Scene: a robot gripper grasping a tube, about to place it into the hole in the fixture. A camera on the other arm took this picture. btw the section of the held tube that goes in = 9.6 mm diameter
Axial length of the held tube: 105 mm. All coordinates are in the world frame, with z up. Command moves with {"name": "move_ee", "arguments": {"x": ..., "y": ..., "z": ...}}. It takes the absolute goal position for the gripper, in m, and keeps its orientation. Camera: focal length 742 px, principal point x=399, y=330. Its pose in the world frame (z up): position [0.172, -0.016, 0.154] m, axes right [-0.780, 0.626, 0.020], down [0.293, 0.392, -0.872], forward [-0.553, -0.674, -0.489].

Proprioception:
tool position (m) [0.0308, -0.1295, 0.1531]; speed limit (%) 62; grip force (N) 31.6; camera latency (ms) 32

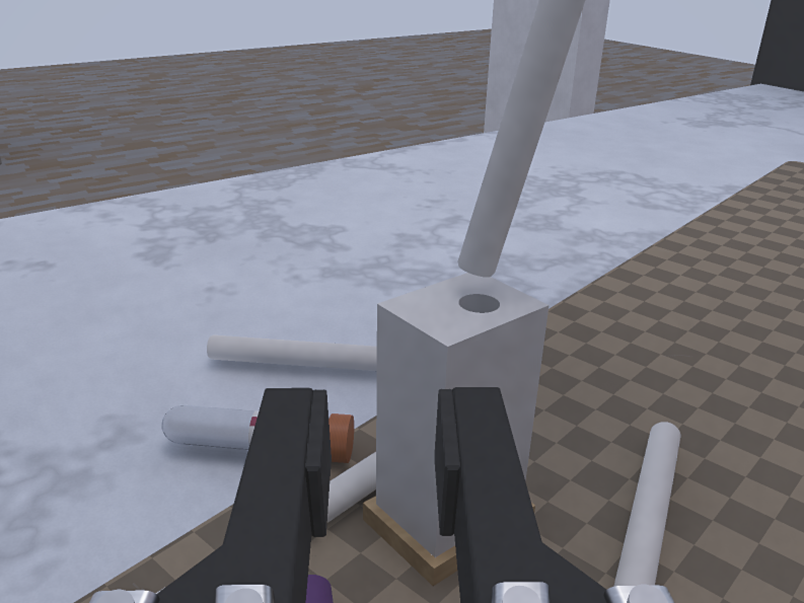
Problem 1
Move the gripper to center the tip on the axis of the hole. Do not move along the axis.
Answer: {"name": "move_ee", "arguments": {"x": 0.0327, "y": -0.1254, "z": 0.1531}}
